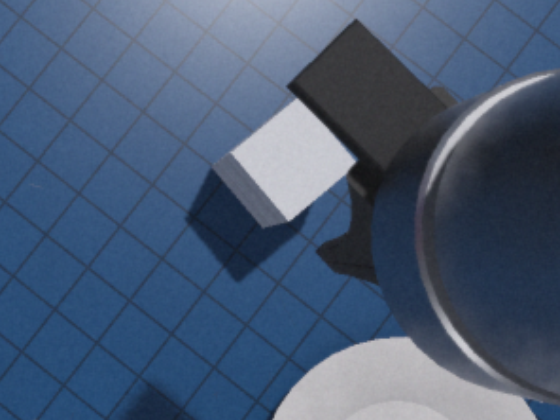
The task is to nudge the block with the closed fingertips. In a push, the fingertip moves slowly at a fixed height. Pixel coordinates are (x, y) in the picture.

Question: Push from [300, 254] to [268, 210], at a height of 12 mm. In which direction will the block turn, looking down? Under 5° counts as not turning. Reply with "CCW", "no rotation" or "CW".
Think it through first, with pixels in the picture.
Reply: In the picture, it goes mostly up.
The center of mass is at [280, 165]. Projected to the push's height, it's at [272, 168].
The push's line passes left of the center of mass.
Pushing up, left of the center of mass, turns it clockwise.
Answer: CW
